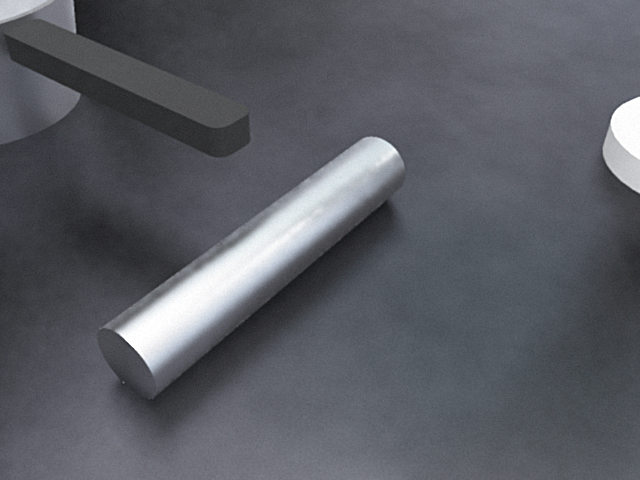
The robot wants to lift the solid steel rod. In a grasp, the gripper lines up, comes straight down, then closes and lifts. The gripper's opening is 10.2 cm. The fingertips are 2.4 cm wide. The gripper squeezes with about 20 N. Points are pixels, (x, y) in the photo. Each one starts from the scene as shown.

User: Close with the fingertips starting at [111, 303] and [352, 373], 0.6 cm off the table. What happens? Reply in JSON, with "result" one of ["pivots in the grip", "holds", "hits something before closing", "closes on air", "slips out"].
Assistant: {"result": "pivots in the grip"}

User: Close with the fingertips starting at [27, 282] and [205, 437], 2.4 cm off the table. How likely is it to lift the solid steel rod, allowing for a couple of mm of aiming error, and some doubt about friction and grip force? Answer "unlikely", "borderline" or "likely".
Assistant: unlikely
